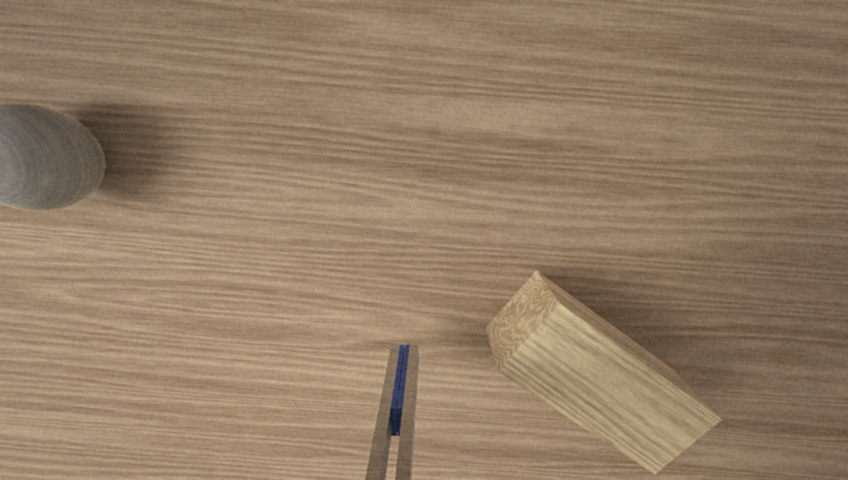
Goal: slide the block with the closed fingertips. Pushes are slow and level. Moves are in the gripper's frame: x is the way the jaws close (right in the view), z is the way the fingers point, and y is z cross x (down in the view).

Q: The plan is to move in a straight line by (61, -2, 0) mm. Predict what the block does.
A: It slides, and turns clockwise by about 10° (seen from above).
